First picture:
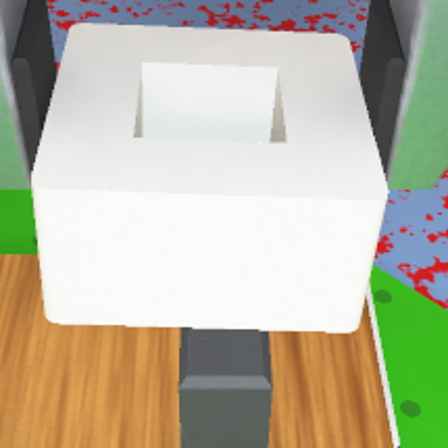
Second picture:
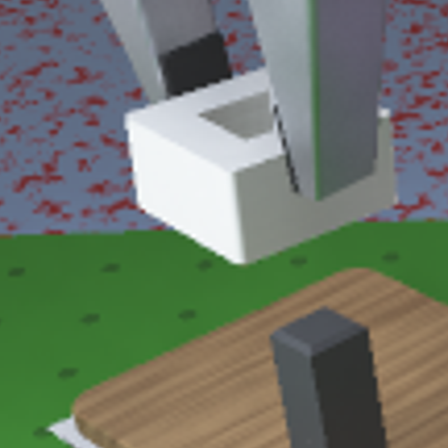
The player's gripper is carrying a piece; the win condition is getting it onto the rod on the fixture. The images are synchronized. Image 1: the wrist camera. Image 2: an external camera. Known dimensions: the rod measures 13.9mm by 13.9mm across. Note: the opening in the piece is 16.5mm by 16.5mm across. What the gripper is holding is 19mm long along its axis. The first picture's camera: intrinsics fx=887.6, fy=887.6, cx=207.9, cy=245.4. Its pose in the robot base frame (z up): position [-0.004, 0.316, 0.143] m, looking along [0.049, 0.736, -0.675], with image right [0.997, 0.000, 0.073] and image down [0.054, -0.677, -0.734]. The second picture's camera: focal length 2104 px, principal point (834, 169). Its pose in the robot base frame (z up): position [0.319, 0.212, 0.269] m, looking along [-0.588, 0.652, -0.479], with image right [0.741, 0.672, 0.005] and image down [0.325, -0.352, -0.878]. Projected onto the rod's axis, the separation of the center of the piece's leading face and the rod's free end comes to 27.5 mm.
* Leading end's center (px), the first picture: (203, 229)
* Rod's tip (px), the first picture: (225, 346)
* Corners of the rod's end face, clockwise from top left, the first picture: (188, 319), (260, 319), (263, 375), (187, 375)
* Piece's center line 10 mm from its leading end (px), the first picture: (206, 165)
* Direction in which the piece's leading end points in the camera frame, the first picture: [-0.05, 0.76, 0.64]
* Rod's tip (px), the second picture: (317, 326)
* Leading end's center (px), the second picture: (268, 204)
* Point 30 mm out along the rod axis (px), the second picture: (293, 190)
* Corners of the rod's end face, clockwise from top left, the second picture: (277, 328), (324, 306), (358, 323), (310, 346)
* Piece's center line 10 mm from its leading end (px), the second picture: (263, 157)
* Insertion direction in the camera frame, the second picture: [0.05, 0.90, 0.44]
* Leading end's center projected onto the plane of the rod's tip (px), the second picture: (291, 329)
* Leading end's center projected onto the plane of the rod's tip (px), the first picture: (204, 367)

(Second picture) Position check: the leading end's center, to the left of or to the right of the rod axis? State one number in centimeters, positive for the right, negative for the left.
-0.5

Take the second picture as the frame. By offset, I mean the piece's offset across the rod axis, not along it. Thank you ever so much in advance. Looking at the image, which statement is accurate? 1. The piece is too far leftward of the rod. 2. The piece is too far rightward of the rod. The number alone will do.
1

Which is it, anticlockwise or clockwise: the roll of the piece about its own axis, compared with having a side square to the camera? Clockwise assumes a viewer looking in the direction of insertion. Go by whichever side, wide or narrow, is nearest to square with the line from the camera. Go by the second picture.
Anticlockwise

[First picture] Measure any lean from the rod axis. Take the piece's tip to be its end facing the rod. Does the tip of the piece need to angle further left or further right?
Further right

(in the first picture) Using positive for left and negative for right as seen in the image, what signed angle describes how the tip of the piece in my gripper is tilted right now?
3°
